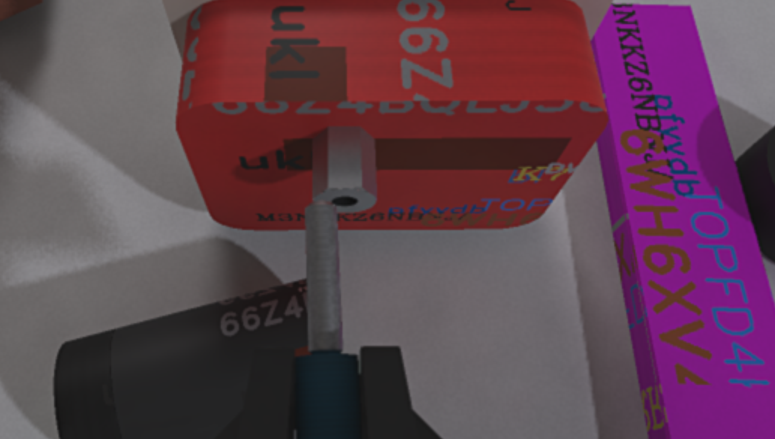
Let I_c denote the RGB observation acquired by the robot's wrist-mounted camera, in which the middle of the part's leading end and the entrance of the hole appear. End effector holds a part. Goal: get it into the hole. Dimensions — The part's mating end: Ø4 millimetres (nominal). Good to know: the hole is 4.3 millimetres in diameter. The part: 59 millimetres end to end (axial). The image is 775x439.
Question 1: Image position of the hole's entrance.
[344, 201]

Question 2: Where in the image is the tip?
[320, 204]

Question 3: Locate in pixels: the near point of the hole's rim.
[344, 195]

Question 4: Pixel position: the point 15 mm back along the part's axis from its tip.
[325, 329]

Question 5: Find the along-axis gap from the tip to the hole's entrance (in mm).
9.7

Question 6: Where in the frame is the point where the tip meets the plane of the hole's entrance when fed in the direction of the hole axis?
[320, 135]

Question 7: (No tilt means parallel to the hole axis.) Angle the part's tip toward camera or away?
away

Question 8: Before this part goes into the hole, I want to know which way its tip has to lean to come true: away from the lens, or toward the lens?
Away from the lens

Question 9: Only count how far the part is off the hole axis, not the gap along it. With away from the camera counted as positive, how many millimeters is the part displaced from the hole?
-22.8 mm

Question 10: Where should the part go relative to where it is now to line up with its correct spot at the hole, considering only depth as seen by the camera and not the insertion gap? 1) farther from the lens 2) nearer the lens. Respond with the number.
1

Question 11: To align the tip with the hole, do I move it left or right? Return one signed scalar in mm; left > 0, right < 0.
-3.4

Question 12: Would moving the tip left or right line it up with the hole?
Right

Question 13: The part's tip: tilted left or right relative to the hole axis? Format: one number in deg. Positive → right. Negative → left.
-1.8

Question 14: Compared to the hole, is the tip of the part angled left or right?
Left.

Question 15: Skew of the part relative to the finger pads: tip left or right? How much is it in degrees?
1.9° left

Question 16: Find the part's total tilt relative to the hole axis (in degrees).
6.1
